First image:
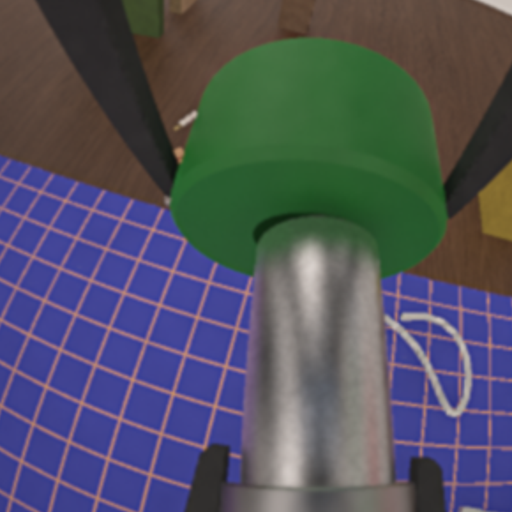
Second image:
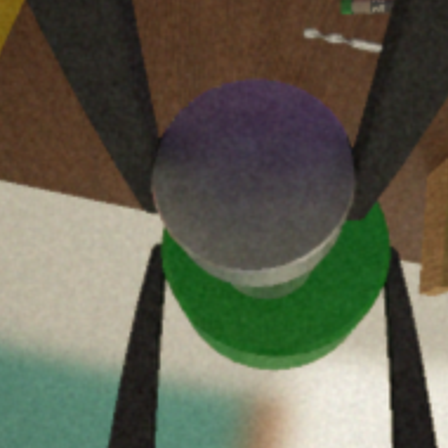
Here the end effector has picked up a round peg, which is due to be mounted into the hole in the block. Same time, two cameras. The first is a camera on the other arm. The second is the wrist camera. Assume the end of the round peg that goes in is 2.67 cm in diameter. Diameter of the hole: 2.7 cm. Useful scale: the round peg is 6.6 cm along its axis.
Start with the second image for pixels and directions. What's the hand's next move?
Swing the round peg's rear end 2 deg to the right and 8 deg away from the viewer, pivoting on its tip. Move the round peg 2 mm to the right and 5 mm away from the viewer. Then guide it straight in.
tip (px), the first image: [317, 246]
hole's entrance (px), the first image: [308, 241]
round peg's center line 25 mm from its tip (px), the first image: [317, 353]
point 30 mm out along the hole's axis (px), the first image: [300, 366]
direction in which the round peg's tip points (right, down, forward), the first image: [-0.01, -0.76, 0.65]
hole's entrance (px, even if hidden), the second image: [274, 239]
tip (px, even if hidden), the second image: [267, 251]
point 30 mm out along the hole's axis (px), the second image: [277, 193]
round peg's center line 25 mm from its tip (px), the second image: [263, 230]
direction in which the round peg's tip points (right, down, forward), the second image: [0.01, 0.28, 0.96]
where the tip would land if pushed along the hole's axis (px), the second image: [267, 256]
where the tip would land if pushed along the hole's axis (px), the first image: [318, 231]
